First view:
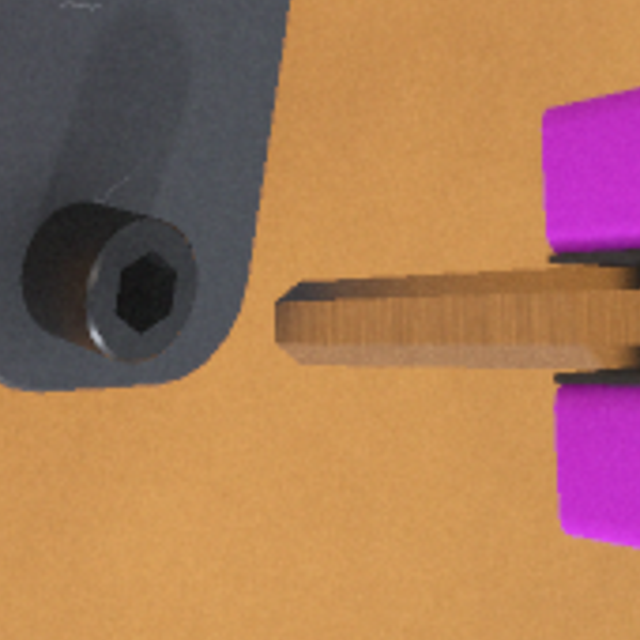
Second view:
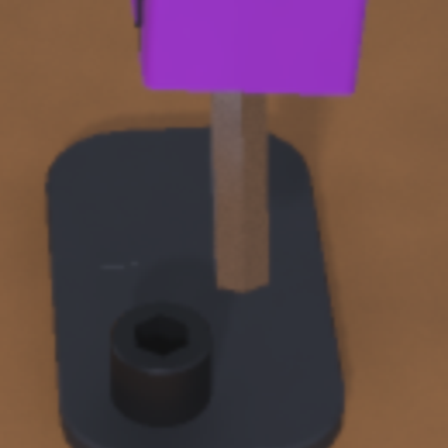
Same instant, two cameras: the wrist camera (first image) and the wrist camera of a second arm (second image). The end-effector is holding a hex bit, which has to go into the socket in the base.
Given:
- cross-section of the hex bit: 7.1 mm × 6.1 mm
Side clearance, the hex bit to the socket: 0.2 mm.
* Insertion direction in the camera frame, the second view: [0.00, 0.60, 0.80]
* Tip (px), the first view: (296, 323)
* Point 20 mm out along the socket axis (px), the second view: (162, 207)
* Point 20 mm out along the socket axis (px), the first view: (326, 349)
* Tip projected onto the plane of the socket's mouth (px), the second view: (238, 336)
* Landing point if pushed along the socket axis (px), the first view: (223, 301)
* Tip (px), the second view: (241, 281)
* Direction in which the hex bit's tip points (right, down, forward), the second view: [0.04, 0.77, 0.63]
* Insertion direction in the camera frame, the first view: [-0.64, -0.17, 0.75]
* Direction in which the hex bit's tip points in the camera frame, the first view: [-0.63, 0.07, 0.77]
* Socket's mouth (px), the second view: (161, 335)
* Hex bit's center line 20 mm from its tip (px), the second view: (239, 124)

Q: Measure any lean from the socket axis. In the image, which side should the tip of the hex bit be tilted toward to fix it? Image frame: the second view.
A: Left

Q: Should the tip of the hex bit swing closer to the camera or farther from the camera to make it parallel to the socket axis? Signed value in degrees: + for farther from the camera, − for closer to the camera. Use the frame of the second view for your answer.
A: 14

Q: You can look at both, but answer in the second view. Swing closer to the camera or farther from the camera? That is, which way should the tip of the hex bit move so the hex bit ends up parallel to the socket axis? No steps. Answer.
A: Farther
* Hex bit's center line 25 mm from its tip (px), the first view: (565, 318)
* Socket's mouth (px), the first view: (146, 292)
